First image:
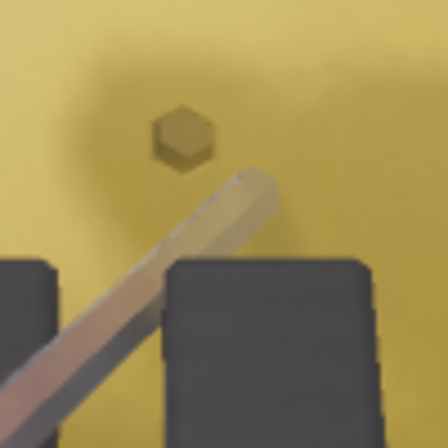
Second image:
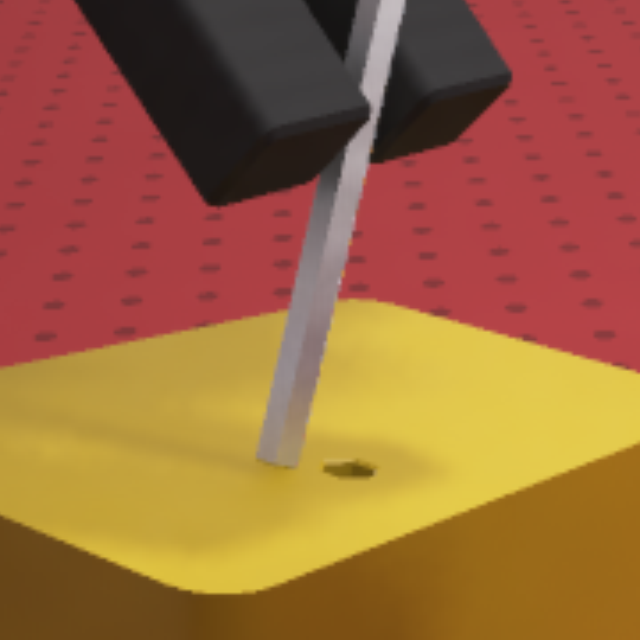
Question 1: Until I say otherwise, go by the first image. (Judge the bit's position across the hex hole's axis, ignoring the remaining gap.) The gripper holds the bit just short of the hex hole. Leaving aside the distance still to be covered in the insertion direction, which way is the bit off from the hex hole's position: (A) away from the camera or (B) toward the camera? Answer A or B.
A
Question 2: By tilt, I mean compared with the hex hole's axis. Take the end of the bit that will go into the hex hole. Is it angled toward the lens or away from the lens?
Toward the lens
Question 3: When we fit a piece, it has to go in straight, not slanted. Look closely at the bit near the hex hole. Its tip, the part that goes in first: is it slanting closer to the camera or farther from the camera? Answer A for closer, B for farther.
A
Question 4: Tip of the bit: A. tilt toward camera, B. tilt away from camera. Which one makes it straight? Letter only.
B
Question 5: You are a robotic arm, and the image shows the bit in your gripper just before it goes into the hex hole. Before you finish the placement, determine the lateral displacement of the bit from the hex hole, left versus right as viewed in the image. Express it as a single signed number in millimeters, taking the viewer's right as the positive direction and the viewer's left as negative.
+4.6 mm
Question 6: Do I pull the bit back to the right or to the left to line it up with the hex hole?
left
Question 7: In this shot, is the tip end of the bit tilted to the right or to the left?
It's tilted to the right.
